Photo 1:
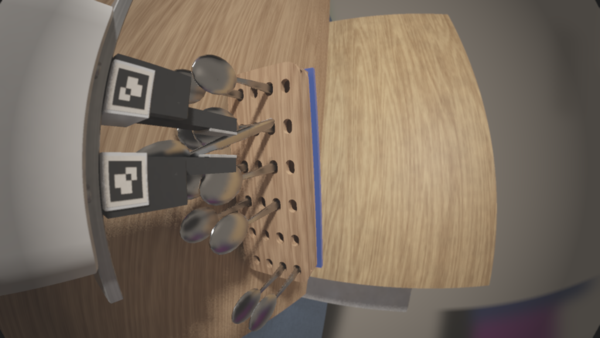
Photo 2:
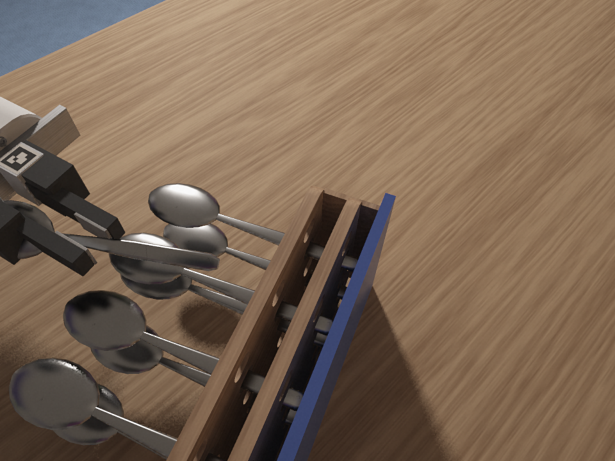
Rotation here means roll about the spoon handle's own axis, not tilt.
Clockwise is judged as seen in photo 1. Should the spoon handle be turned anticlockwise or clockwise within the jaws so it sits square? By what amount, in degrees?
Anticlockwise, 31.4 degrees
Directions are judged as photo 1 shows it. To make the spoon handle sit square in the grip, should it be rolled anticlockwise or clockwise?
Anticlockwise
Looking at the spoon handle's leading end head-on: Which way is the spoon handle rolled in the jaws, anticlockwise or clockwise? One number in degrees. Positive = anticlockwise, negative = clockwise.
31.4
